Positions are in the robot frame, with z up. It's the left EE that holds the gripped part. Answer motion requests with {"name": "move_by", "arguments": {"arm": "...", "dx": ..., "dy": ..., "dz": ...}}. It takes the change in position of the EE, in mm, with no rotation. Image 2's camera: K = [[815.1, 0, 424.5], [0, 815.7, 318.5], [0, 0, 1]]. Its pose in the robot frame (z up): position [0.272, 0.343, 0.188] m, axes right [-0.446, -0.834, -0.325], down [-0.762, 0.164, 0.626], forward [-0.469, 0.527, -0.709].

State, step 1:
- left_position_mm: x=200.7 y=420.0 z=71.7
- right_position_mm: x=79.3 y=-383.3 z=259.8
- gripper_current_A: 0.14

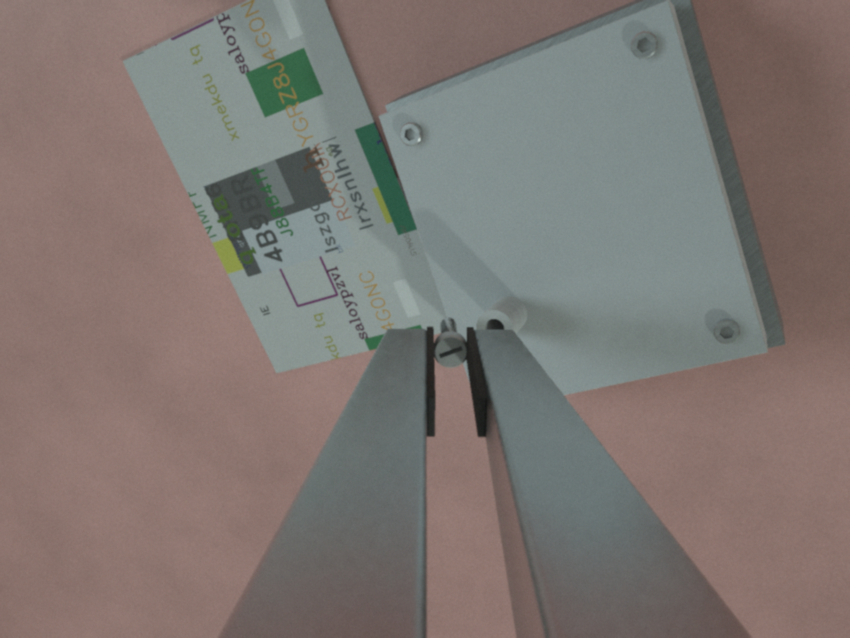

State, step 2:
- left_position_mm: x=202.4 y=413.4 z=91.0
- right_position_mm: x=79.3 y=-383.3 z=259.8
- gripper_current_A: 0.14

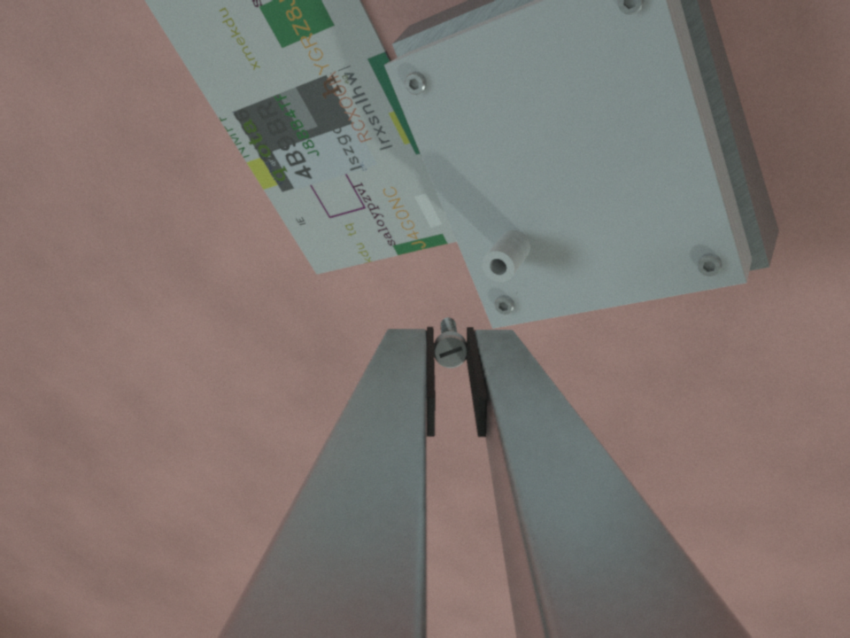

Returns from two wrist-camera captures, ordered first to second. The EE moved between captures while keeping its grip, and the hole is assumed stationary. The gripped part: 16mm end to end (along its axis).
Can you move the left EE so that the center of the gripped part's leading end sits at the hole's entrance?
{"name": "move_by", "arguments": {"arm": "left", "dx": -3.3, "dy": -2.3, "dz": -21.9}}
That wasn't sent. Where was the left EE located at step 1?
x=200.7 y=420.0 z=71.7
